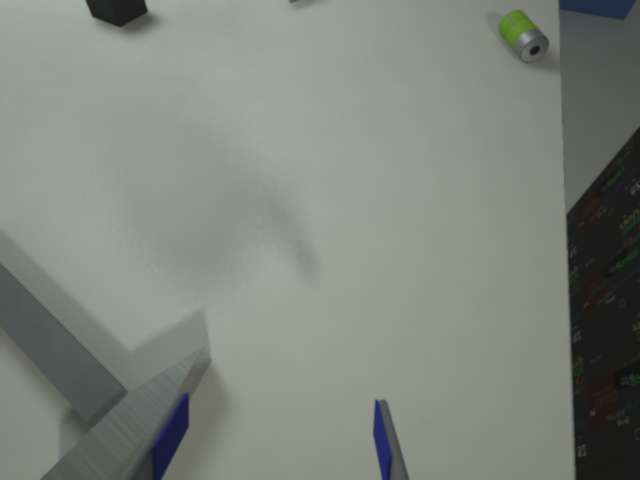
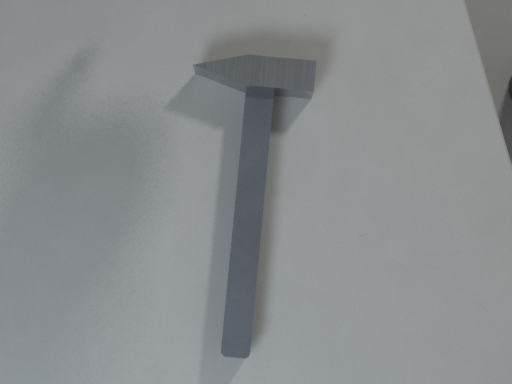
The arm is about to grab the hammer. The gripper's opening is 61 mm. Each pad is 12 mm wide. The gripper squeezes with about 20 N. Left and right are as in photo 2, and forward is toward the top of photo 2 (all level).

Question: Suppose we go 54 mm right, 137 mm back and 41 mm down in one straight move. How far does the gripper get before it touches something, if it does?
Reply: All the way
